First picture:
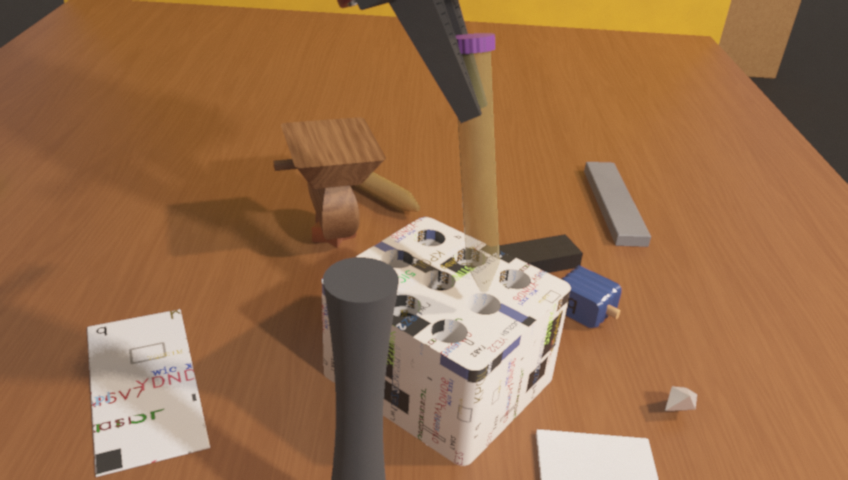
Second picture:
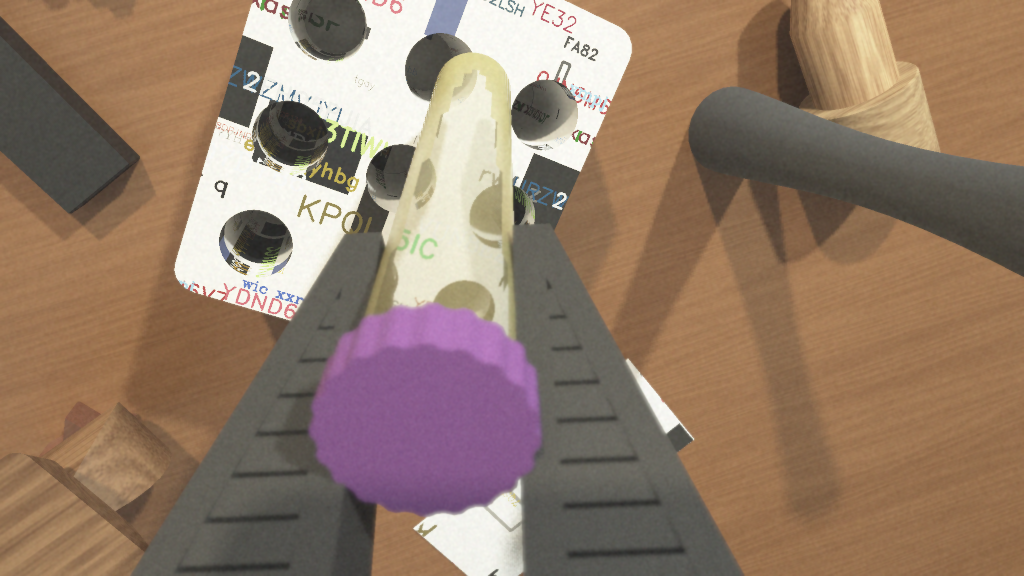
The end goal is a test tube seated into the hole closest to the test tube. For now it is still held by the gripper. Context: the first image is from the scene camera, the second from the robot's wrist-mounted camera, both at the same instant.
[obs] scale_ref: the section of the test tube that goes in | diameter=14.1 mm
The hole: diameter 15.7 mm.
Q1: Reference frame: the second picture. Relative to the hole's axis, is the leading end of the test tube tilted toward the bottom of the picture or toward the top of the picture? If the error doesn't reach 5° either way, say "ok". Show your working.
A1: Leading end at (475, 73)
50 mm back along its center line: (462, 165)
If it were straight, that would be at (528, 97)
The difference has a component of 67.4 px toward the bottom of the picture
At about 7.21 px/mm, that's 67.4 / 7.21 = 9.3 mm
Its back end leans asin(9.3 / 50) = 11° that way, so its leading end points toward the top of the picture
Answer: Up
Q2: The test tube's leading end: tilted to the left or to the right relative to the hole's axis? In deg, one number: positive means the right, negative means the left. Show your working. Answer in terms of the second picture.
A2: Leading end at (475, 73)
50 mm back along its center line: (462, 165)
If it were straight, that would be at (528, 97)
The difference has a component of 64.2 px to the left
At about 7.01 px/mm, that's 64.2 / 7.01 = 9.2 mm
Its back end leans asin(9.2 / 50) = 11° that way, so its leading end points to the right
Answer: 11
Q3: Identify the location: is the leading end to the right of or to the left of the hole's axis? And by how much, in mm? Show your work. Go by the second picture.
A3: Leading end at (475, 73), hole at (441, 71)
Gap along the axis ≈ 11.5 mm
Pushed straight in, it lands at (467, 69)
Its miss has a component of 26.2 px to the right
Scale that way ≈ 4.6 px/mm
Offset = 26.2 / 4.6 = 5.7 mm
Answer: 5.7 mm right
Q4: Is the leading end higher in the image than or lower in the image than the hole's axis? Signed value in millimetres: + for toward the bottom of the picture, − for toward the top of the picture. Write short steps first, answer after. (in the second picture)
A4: Leading end at (475, 73), hole at (441, 71)
Gap along the axis ≈ 11.5 mm
Pushed straight in, it lands at (467, 69)
Its miss has a component of 1.7 px toward the top of the picture
Scale that way ≈ 4.83 px/mm
Offset = 1.7 / 4.83 = 0.4 mm
Answer: -0.4
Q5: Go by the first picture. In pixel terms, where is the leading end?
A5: (484, 290)
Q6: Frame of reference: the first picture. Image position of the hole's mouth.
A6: (483, 303)
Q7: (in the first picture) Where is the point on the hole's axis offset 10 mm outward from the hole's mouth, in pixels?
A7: (485, 285)
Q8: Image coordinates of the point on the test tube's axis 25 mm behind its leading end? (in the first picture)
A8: (481, 236)
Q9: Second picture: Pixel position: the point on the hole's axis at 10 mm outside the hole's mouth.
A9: (446, 74)
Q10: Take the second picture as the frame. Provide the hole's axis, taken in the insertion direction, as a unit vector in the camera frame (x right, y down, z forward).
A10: [-0.19, -0.35, 0.92]
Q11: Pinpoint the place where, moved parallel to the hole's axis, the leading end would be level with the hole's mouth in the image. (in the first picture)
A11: (481, 311)
